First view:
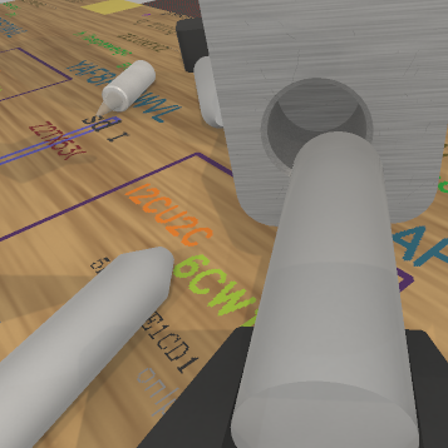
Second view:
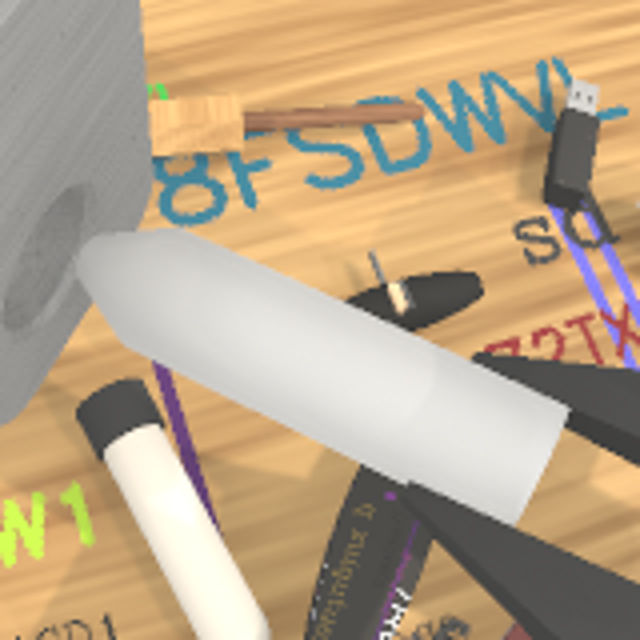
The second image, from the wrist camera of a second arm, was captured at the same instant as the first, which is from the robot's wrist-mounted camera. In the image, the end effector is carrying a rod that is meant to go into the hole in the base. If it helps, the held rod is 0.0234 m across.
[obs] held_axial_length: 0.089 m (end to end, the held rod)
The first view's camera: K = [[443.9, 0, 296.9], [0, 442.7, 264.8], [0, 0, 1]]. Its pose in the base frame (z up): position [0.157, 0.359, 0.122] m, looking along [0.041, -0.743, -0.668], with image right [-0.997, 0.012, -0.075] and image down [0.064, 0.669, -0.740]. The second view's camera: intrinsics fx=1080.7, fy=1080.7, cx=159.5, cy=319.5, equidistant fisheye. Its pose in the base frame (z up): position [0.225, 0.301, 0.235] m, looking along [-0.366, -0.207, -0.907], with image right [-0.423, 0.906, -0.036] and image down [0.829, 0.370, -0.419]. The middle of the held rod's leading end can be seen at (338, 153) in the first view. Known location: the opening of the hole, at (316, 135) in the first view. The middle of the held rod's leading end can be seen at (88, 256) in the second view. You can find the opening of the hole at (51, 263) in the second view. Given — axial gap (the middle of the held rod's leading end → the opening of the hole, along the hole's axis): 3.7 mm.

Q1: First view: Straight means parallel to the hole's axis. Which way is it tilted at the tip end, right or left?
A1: right
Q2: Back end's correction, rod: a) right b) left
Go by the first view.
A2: a
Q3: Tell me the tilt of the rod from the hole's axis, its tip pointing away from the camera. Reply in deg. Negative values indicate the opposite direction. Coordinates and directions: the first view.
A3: 5
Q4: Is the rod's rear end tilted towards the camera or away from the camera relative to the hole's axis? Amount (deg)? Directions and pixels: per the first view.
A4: towards, 5°
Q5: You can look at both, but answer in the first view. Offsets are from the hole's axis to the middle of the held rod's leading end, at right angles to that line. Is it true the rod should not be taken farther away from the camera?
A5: Yes
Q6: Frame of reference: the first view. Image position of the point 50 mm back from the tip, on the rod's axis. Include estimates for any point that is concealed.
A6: (332, 257)
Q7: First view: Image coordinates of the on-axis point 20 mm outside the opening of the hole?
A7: (314, 171)
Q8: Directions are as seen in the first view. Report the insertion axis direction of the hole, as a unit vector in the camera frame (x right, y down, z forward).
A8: [0.05, -0.67, 0.74]
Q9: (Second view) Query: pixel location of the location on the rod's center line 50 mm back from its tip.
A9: (333, 372)
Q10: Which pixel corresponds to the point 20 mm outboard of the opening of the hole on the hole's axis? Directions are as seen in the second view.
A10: (148, 310)
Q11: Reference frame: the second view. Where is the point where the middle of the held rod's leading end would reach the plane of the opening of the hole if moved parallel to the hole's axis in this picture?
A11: (71, 248)
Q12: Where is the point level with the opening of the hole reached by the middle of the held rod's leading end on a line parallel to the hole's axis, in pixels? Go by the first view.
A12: (338, 147)
